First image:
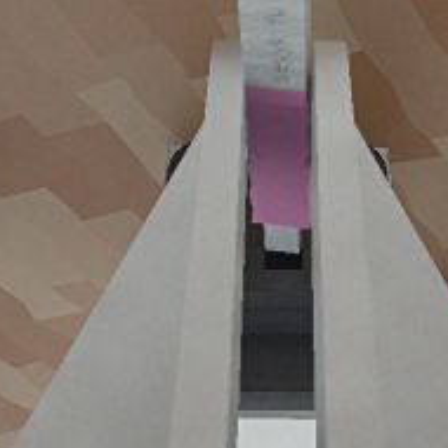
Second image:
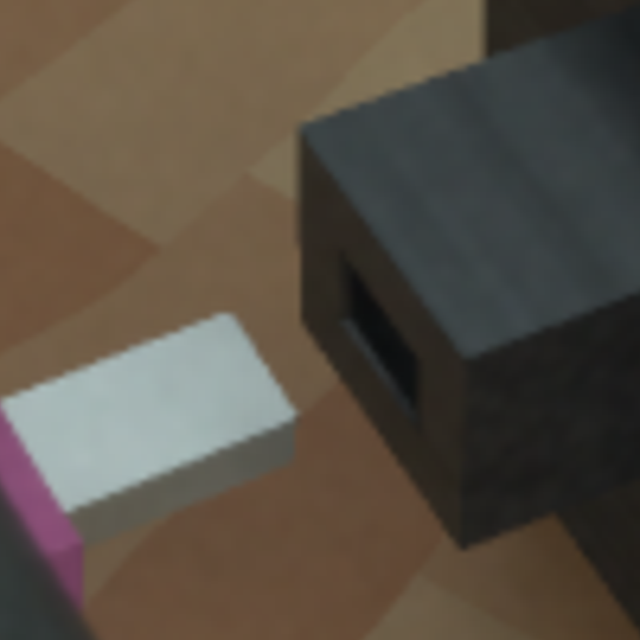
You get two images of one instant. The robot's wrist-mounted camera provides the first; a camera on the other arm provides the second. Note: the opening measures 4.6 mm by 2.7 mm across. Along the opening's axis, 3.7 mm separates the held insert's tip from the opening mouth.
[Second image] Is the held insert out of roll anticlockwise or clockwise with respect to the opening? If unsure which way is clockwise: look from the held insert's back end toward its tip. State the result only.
Clockwise

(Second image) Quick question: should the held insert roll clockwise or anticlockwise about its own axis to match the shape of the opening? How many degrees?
Anticlockwise, 7°

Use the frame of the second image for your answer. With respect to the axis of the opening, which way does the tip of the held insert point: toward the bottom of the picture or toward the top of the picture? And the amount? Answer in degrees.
Up, 1°

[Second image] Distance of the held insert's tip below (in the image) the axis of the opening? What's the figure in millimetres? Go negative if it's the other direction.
0.1

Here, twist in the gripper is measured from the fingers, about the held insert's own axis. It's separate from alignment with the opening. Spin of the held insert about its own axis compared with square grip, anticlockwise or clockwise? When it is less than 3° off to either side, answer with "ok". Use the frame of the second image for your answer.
Clockwise

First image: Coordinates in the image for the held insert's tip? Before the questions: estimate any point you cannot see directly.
(283, 242)

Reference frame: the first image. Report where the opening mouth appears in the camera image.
(283, 257)

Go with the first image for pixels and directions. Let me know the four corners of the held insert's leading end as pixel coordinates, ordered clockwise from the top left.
(268, 232), (301, 236), (298, 253), (265, 249)

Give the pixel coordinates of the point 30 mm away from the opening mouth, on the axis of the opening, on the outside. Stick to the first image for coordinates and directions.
(285, 120)

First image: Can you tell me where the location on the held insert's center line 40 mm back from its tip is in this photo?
(276, 40)

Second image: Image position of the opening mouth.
(378, 339)

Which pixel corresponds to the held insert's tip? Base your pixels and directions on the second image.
(262, 386)

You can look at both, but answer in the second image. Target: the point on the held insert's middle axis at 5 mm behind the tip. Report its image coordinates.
(104, 450)

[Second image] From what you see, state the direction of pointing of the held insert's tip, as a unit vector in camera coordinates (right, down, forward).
[0.84, -0.37, 0.40]

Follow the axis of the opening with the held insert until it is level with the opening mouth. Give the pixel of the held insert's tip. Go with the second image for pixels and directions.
(379, 341)

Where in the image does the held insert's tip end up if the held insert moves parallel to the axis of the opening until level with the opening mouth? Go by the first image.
(283, 257)
